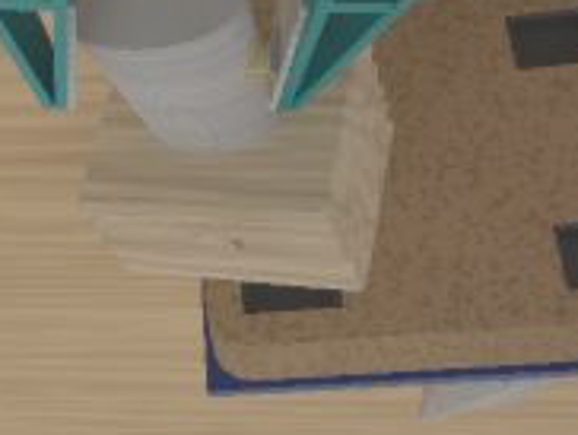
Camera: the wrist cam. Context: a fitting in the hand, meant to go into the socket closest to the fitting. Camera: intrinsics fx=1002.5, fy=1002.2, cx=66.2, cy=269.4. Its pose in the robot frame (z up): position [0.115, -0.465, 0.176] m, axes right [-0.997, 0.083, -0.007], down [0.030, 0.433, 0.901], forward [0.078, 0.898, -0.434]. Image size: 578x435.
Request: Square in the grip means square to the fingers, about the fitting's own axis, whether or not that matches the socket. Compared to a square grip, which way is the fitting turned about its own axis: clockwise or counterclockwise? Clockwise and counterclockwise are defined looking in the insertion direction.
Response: clockwise

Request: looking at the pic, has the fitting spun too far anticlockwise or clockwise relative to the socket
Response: clockwise

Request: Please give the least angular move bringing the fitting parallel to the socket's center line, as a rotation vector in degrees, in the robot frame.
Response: [0, 0, -12]

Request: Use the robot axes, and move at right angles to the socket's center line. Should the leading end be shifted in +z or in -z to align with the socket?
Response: -z

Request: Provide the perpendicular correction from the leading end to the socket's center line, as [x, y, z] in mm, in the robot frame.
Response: [-0.3, 0.0, -7.0]

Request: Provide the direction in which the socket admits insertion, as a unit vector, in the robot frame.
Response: [-0.12, 0.99, 0.00]

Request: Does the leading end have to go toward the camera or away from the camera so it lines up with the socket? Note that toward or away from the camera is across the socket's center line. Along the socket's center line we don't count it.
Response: away

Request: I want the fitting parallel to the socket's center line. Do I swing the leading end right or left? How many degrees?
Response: left, 12°

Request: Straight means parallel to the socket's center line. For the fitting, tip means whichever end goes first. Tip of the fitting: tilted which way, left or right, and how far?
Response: 12° to the right

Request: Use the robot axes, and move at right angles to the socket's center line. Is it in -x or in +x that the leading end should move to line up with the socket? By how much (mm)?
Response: -x, 0.3 mm
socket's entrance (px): [289, 278]
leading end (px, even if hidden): [290, 259]
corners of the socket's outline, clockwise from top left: [242, 254], [331, 246], [338, 303], [247, 310]
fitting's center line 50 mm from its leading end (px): [217, 127]
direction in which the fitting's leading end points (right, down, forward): [0.41, 0.40, 0.82]
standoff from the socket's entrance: 23.9 mm
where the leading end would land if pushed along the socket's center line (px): [290, 307]
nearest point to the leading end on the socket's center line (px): [288, 228]
